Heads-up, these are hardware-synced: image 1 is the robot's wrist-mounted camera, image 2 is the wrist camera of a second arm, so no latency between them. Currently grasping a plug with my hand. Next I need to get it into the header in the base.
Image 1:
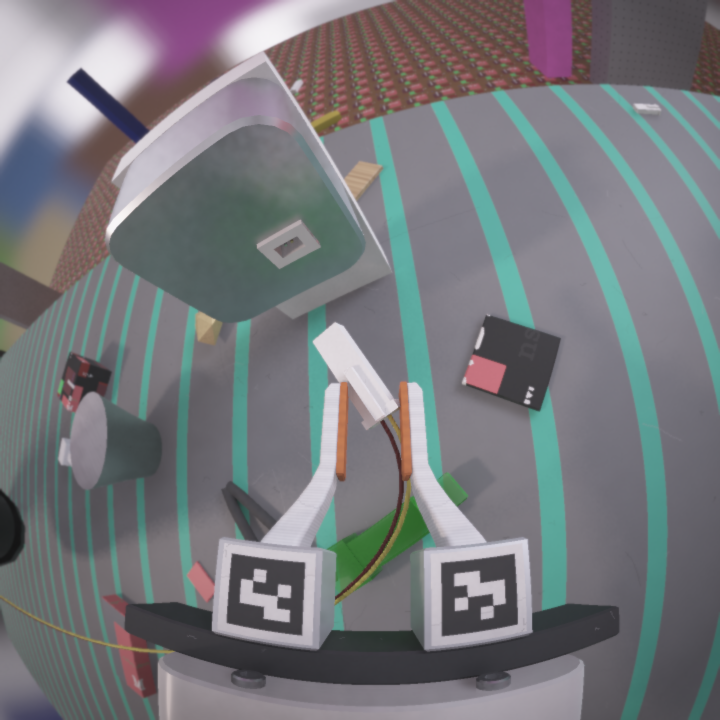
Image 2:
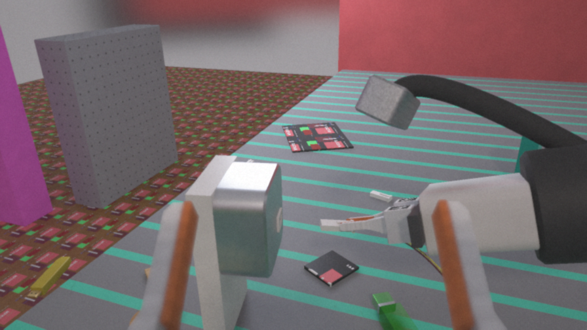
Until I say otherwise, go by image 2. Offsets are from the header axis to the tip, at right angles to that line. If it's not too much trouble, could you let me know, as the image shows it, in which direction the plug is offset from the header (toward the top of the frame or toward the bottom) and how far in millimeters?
Toward the bottom of the frame, 1.9 mm
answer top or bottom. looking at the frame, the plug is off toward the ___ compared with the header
bottom
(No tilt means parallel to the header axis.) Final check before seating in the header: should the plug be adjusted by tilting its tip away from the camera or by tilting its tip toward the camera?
It should be adjusted by tilting its tip 17.6° away from the camera.
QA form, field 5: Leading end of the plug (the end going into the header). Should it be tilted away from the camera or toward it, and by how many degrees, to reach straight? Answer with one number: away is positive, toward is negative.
17.6°
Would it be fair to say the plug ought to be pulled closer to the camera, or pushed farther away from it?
pulled
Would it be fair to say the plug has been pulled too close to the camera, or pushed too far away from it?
pushed
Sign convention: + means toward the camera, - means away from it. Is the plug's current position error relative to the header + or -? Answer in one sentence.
The error is -.
